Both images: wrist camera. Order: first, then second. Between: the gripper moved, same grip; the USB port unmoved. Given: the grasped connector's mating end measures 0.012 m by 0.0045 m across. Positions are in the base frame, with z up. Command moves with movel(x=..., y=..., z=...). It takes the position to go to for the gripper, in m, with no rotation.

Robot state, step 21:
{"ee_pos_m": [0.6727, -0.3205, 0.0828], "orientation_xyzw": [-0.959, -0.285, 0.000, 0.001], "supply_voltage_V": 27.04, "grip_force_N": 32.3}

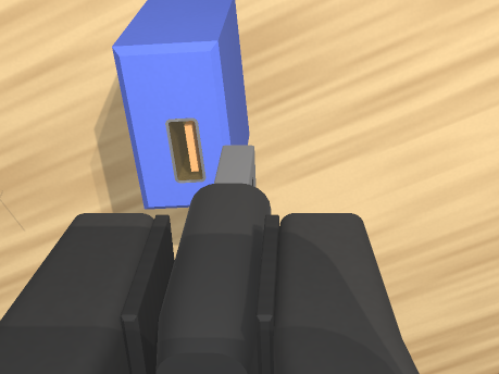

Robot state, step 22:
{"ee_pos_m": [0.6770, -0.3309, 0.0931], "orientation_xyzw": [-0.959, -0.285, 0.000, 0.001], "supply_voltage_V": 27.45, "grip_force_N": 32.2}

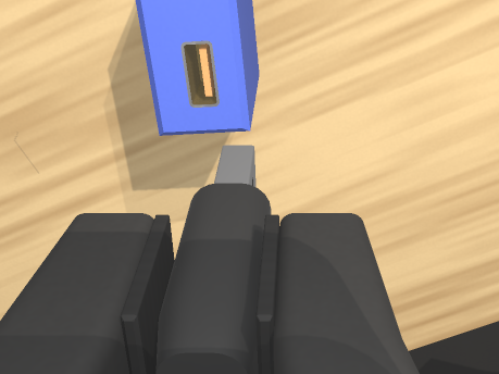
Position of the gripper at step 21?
[0.6727, -0.3205, 0.0828]
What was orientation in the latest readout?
[-0.959, -0.285, 0.000, 0.001]
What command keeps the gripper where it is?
movel(x=0.6770, y=-0.3309, z=0.0931)
